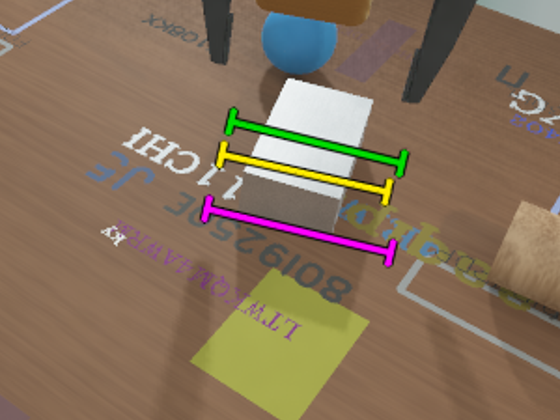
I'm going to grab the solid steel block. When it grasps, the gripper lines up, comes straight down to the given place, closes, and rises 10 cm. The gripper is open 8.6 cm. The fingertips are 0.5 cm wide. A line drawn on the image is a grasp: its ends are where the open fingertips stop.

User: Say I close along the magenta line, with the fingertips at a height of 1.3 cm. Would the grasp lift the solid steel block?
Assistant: No
